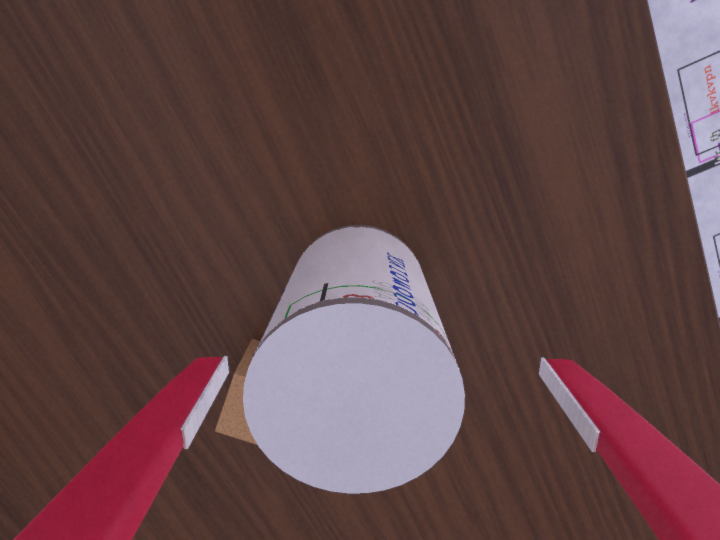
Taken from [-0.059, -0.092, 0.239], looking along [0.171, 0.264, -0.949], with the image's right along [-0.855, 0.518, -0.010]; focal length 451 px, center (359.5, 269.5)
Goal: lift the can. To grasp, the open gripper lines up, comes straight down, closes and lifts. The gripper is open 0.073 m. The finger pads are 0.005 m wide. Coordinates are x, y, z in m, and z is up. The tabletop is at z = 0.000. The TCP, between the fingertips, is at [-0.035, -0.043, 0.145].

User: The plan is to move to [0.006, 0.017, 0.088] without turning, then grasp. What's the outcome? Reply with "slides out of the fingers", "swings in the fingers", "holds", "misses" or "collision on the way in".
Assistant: slides out of the fingers

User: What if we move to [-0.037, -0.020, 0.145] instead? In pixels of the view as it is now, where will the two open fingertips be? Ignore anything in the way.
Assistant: [290, 432] and [586, 434]

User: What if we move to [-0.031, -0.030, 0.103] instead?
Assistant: [279, 334] and [498, 335]

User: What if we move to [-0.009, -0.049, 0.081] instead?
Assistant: [213, 295] and [407, 296]

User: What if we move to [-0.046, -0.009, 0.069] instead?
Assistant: [353, 321] and [531, 322]
